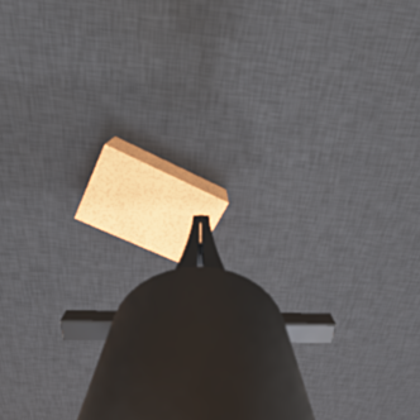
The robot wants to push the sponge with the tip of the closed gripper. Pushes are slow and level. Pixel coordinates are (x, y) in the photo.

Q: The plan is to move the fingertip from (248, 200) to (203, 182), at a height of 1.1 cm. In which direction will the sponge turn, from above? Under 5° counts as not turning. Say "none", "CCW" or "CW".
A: CCW
